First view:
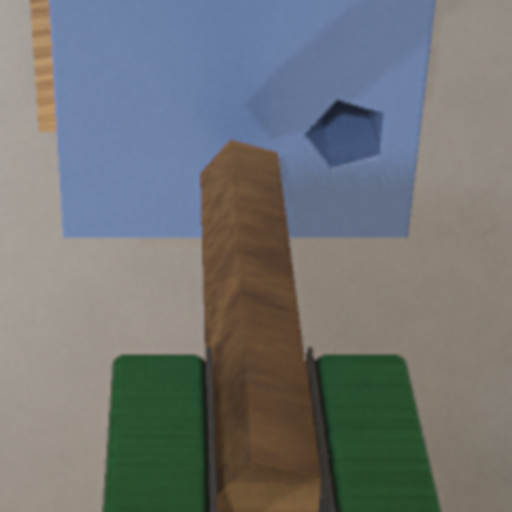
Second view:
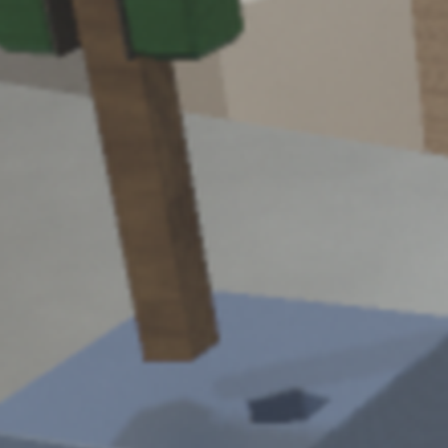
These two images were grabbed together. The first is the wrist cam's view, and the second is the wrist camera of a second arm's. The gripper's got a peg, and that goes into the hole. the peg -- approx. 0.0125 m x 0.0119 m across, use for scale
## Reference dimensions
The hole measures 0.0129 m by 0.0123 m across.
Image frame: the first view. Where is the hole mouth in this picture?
(347, 135)

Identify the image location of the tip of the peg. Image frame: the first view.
(242, 173)

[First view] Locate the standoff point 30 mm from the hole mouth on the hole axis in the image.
(375, 257)

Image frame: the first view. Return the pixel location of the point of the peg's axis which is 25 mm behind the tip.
(251, 280)

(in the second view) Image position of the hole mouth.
(285, 406)

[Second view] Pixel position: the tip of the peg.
(177, 348)

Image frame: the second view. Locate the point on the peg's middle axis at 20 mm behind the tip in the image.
(154, 219)

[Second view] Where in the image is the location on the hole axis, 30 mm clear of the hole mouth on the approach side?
(256, 211)

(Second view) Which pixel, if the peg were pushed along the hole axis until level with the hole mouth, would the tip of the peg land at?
(186, 397)

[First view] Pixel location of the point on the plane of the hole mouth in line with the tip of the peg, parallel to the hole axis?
(240, 143)

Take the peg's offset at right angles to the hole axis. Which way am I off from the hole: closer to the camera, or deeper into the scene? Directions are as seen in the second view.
Deeper into the scene.

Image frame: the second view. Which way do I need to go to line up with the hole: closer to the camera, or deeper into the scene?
Closer to the camera.

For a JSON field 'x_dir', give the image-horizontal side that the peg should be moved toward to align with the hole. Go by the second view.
right

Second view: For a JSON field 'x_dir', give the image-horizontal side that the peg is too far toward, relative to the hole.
left

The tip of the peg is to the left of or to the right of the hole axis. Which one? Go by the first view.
left

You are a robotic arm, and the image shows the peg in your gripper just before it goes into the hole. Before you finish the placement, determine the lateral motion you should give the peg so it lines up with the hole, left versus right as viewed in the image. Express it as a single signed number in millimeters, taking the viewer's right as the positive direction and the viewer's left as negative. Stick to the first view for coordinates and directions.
+17.2 mm
